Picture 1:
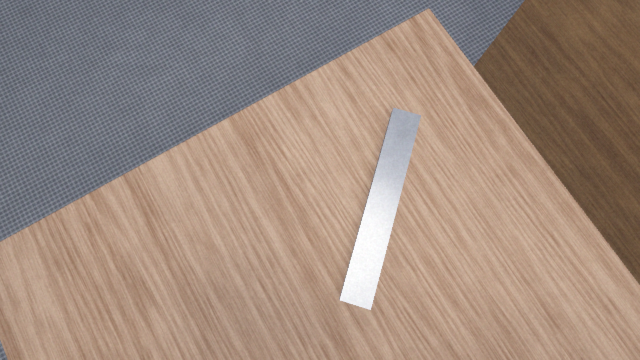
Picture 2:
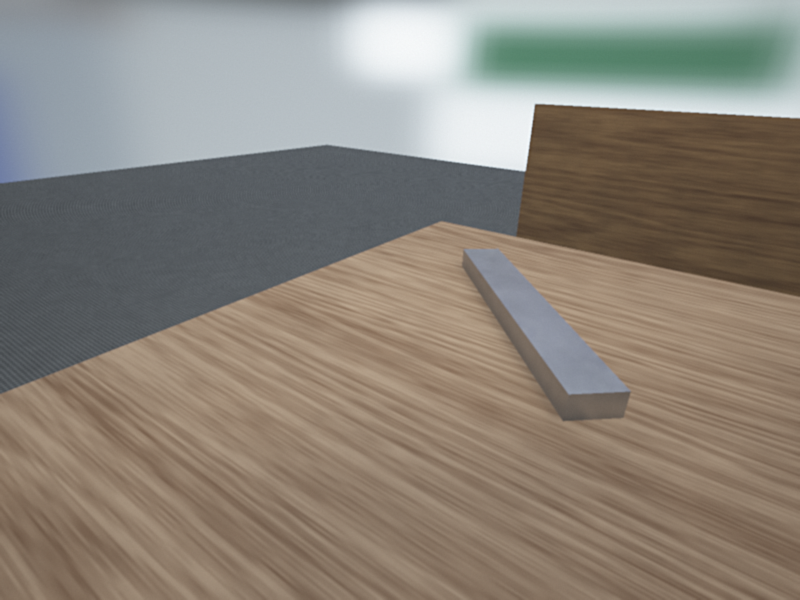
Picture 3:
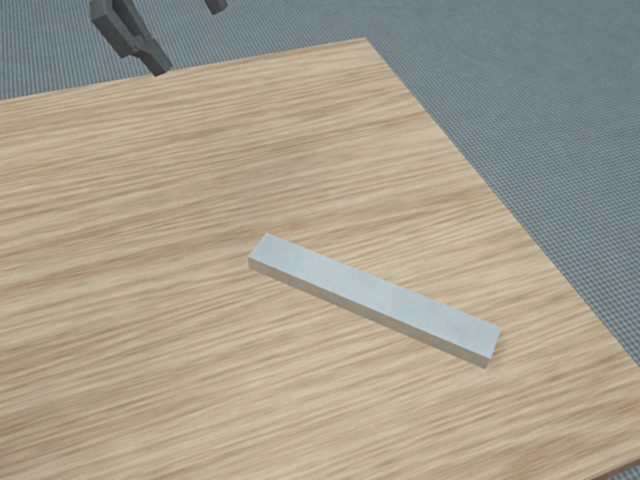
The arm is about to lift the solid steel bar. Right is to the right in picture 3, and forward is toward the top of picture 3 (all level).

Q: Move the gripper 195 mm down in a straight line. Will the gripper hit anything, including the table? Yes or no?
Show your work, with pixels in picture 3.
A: Path of the gripper's tip: [194, 38] to [219, 213]
Height above the table: 206 mm to 11 mm
Nothing is in the way.
Answer: No
